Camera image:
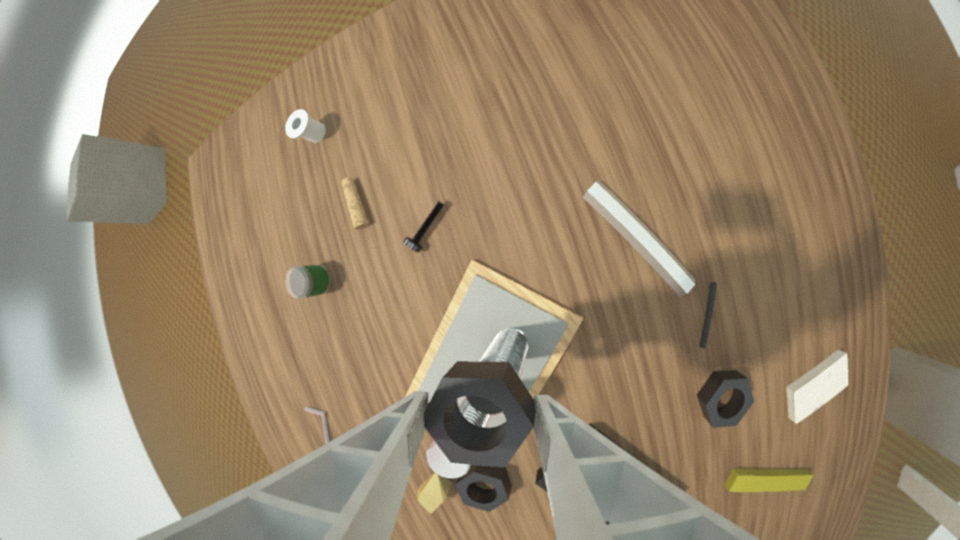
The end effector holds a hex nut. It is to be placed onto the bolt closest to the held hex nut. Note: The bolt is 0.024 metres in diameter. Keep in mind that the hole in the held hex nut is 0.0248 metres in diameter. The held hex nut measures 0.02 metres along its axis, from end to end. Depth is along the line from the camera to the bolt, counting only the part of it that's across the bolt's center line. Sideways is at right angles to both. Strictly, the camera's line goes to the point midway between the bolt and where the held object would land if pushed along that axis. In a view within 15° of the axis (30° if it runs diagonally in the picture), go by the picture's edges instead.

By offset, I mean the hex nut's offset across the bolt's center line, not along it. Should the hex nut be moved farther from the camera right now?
No

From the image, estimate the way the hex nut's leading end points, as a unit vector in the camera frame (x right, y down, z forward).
[0.21, -0.05, 0.98]

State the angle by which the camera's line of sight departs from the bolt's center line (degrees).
26 deg

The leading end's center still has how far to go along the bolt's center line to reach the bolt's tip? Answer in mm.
8 mm

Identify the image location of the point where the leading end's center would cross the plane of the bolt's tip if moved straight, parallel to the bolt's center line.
(488,395)

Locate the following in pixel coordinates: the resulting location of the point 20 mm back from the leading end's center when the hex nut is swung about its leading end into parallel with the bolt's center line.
(474,424)
